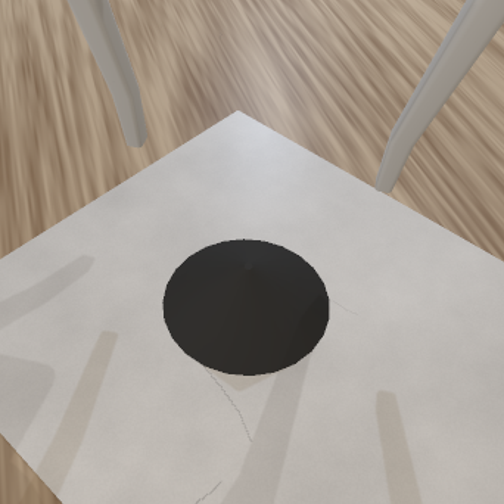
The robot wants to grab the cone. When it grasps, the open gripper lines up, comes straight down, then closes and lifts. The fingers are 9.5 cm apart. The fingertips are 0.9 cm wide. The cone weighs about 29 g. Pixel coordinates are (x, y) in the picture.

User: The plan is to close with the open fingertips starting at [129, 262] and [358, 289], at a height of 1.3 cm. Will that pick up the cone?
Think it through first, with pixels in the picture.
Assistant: Way in: clear.
The fingers overlap it by 1.0 cm from their tips.
They meet a corner or a slope.
That's too steep for friction to hold.
Answer: No.
